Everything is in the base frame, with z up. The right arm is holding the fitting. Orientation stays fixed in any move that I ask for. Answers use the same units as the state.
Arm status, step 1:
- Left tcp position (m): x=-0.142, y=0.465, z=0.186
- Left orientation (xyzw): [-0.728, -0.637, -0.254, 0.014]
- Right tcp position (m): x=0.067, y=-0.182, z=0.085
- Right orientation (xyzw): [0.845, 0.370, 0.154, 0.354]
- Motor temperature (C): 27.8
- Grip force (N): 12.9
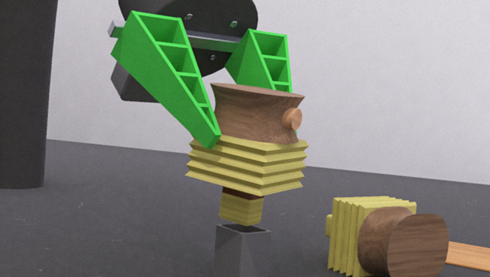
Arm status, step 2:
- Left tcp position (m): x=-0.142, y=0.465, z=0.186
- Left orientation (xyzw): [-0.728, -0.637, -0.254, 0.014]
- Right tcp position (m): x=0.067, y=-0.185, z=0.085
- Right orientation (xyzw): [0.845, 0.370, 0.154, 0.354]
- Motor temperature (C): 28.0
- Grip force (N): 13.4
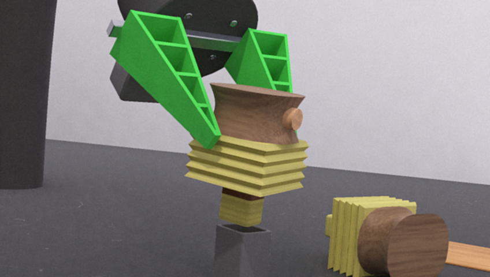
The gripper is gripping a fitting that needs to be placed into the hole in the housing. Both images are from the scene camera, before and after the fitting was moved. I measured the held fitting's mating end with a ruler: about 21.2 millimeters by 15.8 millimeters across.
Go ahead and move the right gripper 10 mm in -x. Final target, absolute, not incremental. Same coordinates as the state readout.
x=0.057, y=-0.185, z=0.085
